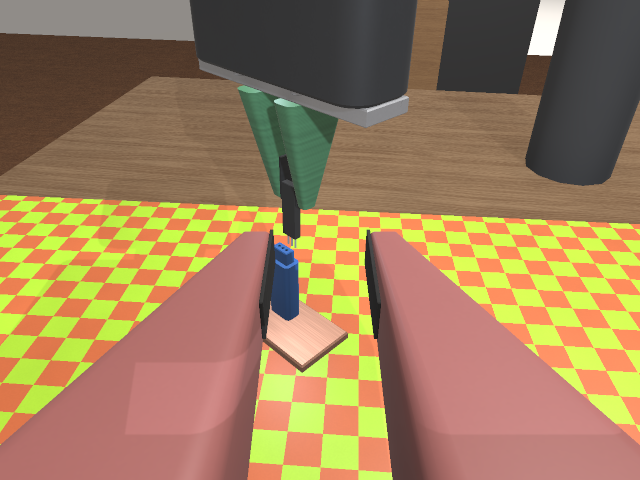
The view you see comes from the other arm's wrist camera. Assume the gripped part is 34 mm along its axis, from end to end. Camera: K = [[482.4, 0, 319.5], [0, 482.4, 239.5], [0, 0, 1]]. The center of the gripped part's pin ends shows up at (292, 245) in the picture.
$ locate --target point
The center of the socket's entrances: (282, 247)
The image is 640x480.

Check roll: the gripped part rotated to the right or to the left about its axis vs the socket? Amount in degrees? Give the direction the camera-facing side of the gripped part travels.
Hard to tell from this view: probably between 30 degrees left and 3 degrees right. I'd look again from closer, or from another side.
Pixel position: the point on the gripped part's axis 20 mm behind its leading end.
(291, 209)
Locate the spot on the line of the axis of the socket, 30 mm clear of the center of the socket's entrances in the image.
(280, 192)
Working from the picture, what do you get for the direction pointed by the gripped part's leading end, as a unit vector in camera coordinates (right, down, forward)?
[-0.01, 0.83, 0.56]
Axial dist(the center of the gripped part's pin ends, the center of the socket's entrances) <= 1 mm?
Yes
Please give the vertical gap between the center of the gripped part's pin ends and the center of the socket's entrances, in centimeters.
0.02
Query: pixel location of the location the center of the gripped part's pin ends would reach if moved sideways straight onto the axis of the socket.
(282, 247)
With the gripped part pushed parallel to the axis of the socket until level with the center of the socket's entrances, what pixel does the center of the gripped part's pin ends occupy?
(292, 245)
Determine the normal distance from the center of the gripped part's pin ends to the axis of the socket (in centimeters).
0.47
